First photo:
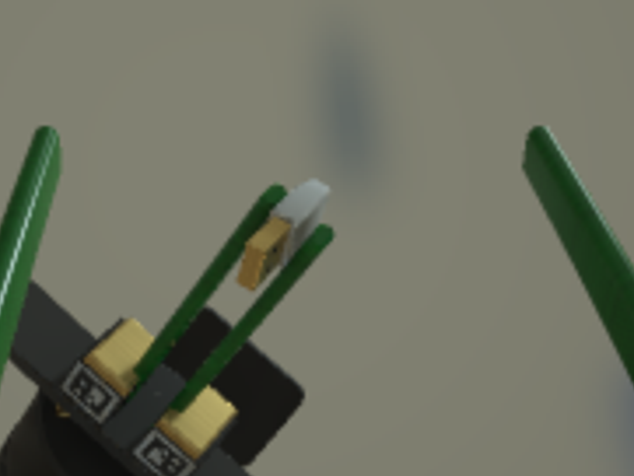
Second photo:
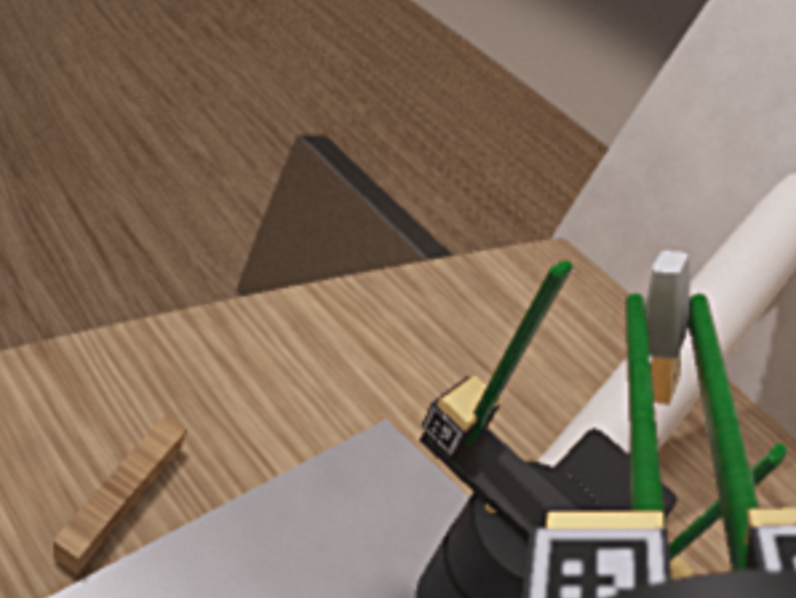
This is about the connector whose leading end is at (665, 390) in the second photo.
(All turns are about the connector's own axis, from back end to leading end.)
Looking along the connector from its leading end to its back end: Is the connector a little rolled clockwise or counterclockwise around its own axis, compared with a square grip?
Counterclockwise
